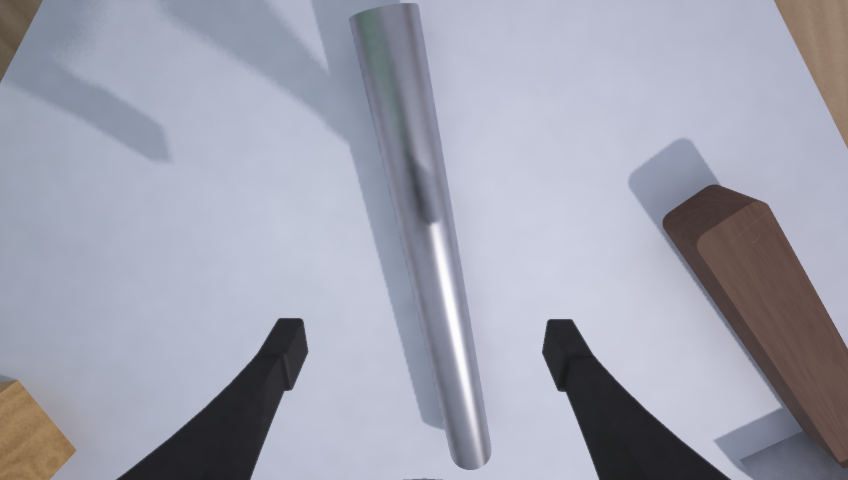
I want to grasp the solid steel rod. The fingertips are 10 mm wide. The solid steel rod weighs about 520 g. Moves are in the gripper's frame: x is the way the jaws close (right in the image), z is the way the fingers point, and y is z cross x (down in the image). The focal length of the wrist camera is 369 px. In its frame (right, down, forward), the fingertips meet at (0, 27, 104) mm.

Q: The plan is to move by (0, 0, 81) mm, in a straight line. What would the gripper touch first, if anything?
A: The table

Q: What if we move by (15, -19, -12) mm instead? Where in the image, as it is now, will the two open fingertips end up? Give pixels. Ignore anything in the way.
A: (345, 301) and (635, 302)

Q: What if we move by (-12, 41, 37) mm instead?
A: (316, 357) and (476, 357)
